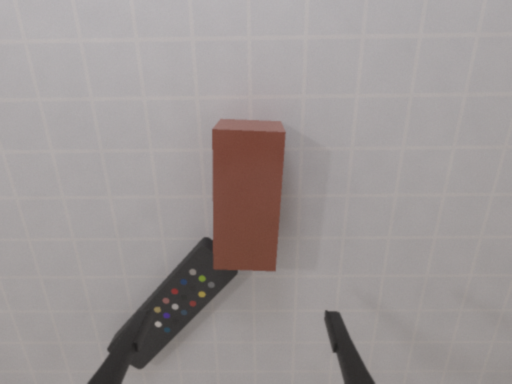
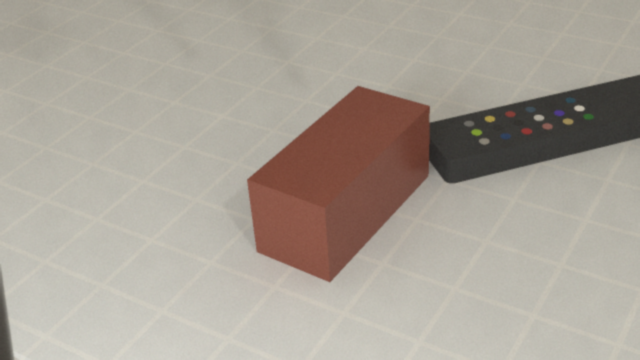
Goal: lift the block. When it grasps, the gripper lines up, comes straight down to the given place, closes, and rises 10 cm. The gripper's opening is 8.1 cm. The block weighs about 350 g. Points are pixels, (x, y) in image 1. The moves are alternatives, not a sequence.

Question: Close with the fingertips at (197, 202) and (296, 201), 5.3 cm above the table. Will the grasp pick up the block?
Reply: Yes.

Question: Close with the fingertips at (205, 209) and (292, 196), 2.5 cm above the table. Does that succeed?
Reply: Yes

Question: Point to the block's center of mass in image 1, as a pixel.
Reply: (247, 193)

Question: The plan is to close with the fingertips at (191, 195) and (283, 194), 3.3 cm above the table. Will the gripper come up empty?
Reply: No.

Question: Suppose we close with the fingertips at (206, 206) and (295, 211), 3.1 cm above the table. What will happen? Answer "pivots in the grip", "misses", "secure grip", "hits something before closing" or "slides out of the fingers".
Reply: secure grip

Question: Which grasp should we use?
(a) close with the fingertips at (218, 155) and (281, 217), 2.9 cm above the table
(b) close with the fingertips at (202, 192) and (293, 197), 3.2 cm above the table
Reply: (b)
